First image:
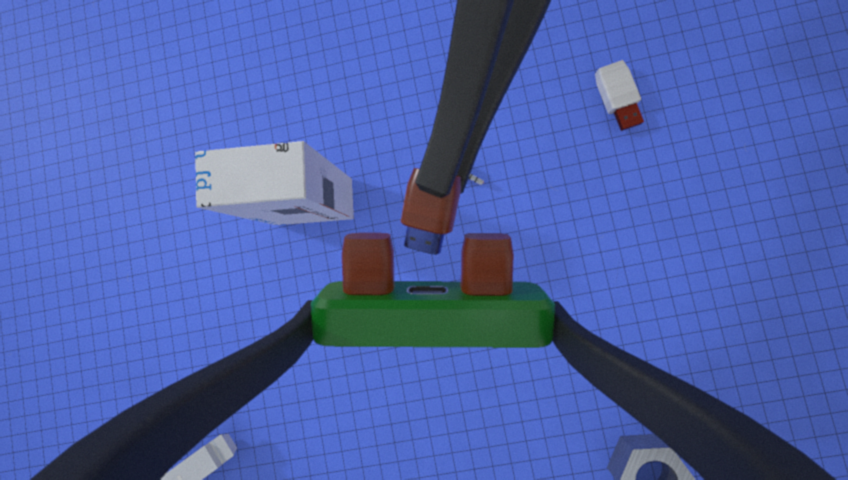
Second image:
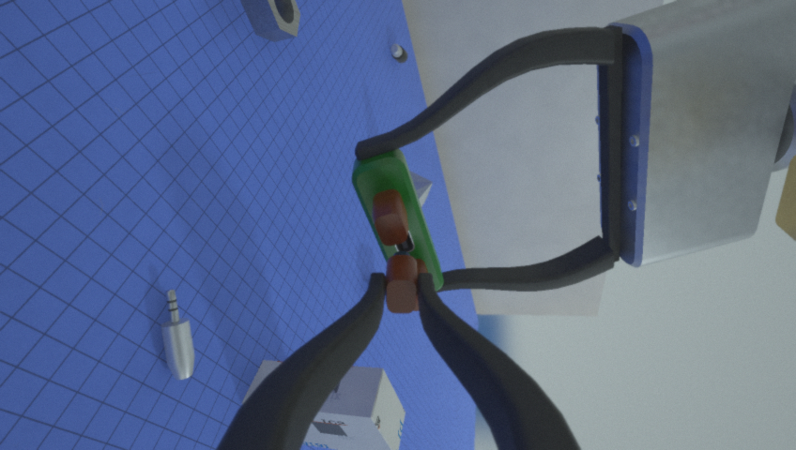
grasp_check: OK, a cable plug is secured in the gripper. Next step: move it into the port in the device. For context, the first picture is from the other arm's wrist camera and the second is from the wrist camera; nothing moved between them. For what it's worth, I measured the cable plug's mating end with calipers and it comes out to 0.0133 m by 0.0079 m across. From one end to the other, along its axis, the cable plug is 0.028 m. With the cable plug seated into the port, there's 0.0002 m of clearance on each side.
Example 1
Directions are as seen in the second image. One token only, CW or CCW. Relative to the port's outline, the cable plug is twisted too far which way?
CW
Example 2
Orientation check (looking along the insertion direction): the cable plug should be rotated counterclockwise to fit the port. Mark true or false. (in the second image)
True
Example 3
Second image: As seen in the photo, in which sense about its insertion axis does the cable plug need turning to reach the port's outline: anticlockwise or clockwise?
anticlockwise
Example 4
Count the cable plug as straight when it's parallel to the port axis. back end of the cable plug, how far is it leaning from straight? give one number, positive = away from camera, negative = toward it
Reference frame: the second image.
-11°
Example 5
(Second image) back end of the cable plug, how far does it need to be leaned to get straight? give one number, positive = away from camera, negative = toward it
+11°
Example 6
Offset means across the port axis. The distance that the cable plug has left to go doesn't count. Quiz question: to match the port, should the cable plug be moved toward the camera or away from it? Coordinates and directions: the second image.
Toward it
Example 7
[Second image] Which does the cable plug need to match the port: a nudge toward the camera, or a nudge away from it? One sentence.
It needs a nudge toward the camera.
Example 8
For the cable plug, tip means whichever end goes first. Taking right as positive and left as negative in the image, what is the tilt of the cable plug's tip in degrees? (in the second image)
2°
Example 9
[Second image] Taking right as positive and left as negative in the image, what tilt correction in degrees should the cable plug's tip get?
-2°
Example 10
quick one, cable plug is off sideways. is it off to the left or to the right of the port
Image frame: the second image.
to the left
